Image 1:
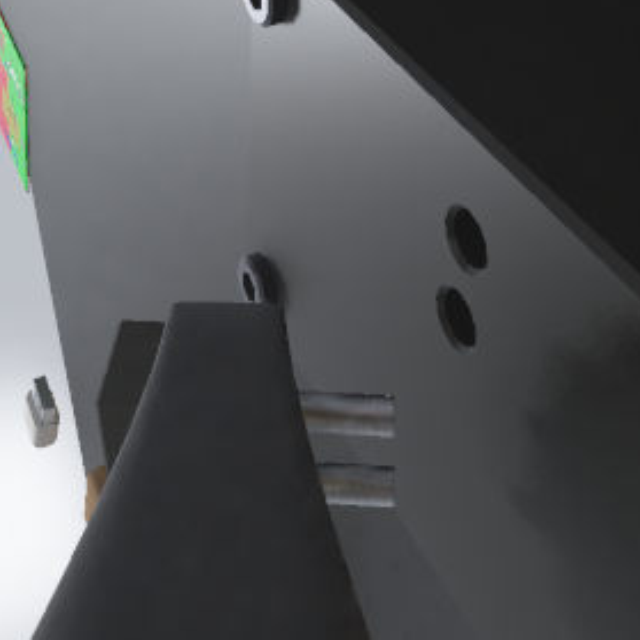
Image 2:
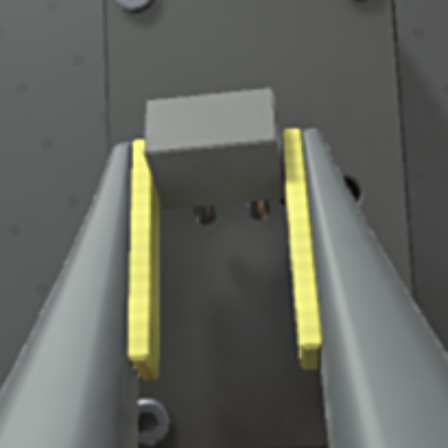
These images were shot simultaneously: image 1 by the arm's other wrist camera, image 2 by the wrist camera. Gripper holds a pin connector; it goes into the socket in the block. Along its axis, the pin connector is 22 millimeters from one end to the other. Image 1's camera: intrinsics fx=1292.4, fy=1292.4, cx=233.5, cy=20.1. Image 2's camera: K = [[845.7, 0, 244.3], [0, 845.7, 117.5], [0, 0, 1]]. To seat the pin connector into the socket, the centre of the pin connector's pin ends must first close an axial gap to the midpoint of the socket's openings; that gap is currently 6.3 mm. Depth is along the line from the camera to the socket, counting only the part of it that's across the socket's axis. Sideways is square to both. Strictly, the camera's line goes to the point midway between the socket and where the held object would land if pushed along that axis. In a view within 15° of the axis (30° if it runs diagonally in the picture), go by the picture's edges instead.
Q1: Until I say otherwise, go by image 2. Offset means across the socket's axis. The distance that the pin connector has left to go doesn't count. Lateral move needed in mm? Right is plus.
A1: 13.4 mm
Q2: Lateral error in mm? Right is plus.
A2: -13.4 mm
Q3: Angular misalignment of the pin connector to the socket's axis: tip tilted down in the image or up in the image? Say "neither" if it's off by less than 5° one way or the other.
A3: Down
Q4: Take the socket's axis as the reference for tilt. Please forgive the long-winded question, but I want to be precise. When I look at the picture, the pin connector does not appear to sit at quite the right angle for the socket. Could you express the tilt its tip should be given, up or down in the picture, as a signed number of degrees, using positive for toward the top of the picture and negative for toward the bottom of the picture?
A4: +31°
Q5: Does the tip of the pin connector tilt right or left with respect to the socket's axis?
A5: Right
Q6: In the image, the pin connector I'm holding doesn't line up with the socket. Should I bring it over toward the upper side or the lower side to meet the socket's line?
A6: upper
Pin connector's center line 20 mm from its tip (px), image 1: (147, 437)
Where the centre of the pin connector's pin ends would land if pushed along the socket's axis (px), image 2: (234, 214)
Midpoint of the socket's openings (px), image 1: (460, 280)
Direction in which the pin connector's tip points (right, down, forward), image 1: [0.99, 0.01, -0.15]
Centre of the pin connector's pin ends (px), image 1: (393, 452)
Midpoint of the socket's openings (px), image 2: (320, 194)
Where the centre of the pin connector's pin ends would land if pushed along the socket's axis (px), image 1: (461, 427)
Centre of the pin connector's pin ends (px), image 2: (232, 213)
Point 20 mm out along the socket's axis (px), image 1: (224, 356)
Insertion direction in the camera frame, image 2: [0.03, 0.13, 0.99]
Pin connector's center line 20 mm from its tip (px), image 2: (212, 130)
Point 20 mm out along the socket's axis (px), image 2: (329, 187)
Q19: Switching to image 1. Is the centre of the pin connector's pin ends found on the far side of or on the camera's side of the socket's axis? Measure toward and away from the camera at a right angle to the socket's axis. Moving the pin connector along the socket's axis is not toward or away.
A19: Far side
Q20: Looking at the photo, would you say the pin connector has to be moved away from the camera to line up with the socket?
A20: No
